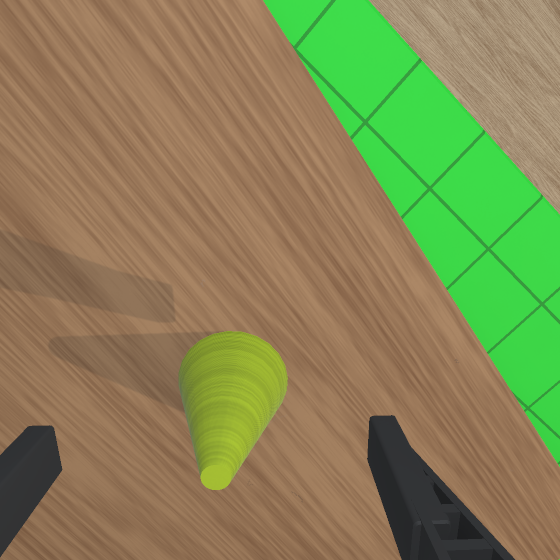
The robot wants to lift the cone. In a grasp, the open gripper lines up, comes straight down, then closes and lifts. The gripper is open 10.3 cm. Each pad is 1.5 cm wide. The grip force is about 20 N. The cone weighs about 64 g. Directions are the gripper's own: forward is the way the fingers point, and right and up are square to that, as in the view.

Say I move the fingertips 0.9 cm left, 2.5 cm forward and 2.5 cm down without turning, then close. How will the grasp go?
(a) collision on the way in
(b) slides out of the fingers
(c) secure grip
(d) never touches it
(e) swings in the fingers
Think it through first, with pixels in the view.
Open fingertips: [80, 458] and [329, 450]
Their height above the table: 4.6 cm
Way in: clear.
The fingers overlap it by 2.0 cm from their tips.
Width at the pads: 2.4 cm
Once gripped, the pads press on it about 20° from head-on.
Weight: about 64 g
Center of mass: [229, 403], 0.5 cm horizontally from the middle of where it's gripped
The pads can hold that.
Answer: c
